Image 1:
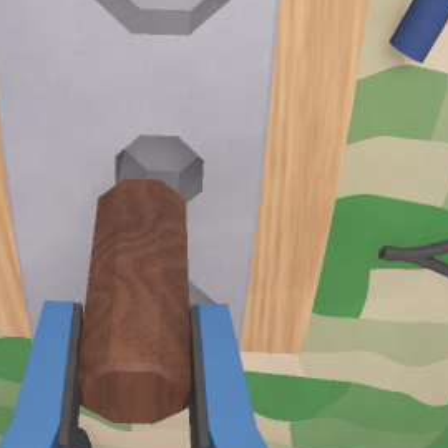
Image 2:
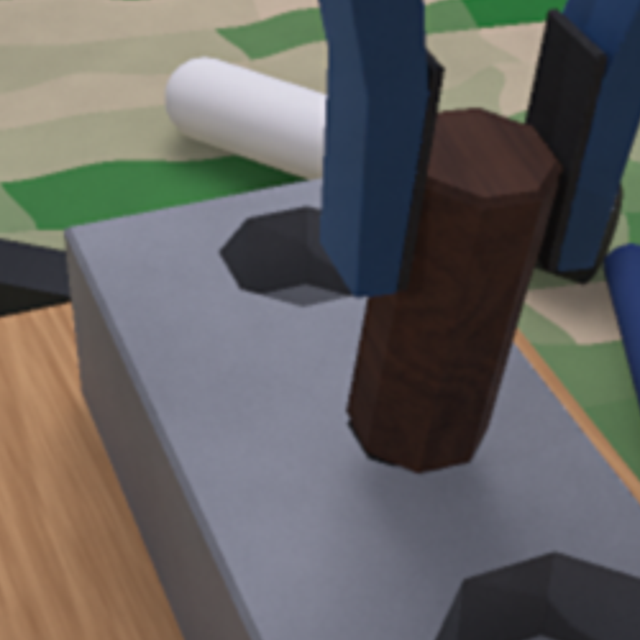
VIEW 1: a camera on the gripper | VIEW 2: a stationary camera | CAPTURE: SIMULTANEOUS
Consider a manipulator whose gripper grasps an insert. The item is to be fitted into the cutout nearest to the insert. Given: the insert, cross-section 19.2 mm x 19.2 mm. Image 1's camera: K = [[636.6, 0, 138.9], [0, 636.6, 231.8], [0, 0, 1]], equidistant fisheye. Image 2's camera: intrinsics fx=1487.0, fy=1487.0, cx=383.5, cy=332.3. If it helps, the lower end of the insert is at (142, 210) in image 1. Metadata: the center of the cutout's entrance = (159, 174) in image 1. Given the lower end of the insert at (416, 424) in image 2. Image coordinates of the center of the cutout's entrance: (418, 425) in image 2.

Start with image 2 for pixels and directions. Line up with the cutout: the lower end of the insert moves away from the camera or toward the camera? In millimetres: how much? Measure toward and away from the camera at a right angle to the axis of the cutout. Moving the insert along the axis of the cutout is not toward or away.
away, 6.7 mm
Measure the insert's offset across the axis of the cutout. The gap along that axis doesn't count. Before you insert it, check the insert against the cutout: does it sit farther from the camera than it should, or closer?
Closer
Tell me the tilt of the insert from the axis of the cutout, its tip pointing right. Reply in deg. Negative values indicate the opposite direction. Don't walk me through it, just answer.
-6
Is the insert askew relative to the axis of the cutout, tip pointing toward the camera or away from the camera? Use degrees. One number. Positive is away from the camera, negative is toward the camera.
+4
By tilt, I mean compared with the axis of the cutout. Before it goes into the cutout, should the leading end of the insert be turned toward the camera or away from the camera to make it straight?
toward
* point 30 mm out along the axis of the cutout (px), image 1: (147, 258)
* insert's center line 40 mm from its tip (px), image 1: (135, 357)
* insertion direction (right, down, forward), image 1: [0.10, -0.60, 0.80]
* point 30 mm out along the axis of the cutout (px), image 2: (430, 263)
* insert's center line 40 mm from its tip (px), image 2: (467, 207)
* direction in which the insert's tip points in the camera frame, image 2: [-0.15, 0.72, 0.67]
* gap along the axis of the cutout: 6.2 mm
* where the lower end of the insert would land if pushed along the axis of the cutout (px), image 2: (413, 455)
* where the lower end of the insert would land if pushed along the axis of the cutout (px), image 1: (144, 194)
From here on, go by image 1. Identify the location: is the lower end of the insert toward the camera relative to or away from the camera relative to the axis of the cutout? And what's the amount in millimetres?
away, 6.2 mm
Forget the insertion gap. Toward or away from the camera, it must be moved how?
Toward the camera
